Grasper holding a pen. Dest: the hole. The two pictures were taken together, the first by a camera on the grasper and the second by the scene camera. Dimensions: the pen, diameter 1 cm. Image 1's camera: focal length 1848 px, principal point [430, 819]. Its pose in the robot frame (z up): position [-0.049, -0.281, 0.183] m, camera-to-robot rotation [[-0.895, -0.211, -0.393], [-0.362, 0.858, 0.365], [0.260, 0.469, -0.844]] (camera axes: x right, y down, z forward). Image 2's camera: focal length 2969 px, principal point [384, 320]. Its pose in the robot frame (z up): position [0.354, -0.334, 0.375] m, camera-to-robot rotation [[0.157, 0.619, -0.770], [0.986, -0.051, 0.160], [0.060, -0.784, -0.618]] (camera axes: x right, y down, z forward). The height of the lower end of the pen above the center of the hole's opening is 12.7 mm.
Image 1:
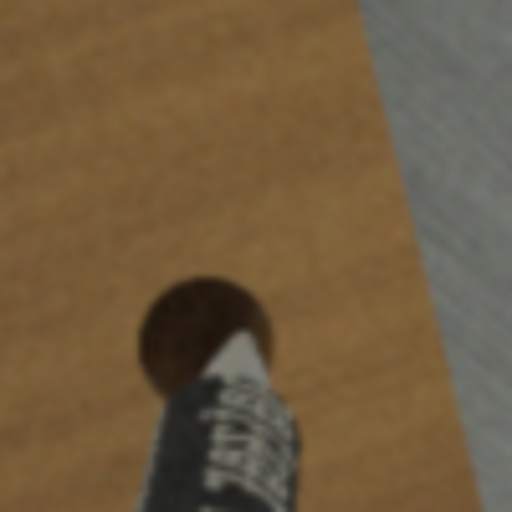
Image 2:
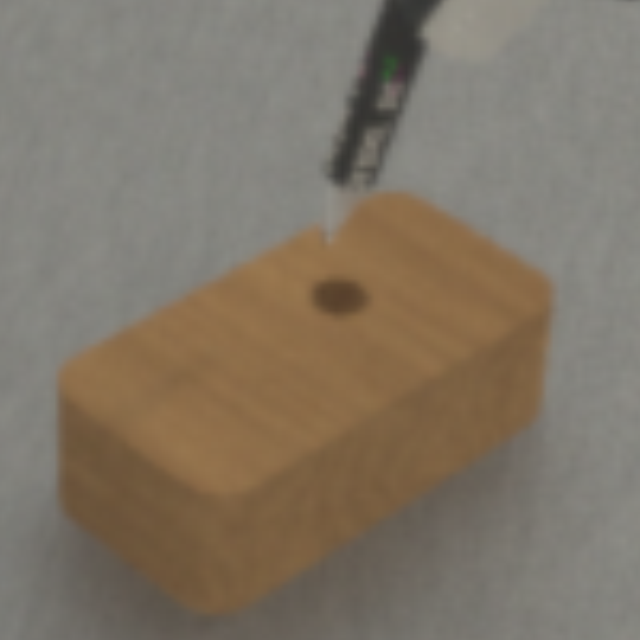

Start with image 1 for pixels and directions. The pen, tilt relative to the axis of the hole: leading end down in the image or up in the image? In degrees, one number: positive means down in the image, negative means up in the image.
-6

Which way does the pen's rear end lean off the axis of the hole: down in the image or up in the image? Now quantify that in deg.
down, 6 degrees

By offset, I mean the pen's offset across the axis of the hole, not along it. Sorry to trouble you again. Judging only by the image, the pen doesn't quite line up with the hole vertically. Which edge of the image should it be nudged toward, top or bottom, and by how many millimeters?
Bottom, 4 mm

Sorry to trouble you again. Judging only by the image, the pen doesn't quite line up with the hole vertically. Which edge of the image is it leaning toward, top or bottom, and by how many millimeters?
Top, 4 mm

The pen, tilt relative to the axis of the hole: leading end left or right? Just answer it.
right

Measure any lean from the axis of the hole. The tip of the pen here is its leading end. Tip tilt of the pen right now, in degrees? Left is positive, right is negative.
-13°
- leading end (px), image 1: [243, 337]
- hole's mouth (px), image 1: [206, 346]
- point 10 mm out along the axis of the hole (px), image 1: [226, 378]
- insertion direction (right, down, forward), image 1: [-0.26, -0.47, 0.84]
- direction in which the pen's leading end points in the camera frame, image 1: [-0.03, -0.58, 0.82]
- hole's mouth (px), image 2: [339, 297]
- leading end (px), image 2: [322, 246]
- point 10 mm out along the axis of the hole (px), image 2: [342, 255]
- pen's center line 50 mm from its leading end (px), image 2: [394, 52]
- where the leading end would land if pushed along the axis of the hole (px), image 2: [319, 299]
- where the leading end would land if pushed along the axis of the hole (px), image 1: [216, 299]

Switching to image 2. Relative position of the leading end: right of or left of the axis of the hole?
left

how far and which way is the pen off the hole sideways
4 mm left

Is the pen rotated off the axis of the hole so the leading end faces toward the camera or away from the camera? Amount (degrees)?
away, 8 degrees

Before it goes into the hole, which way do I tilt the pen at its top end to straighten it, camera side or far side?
Far side
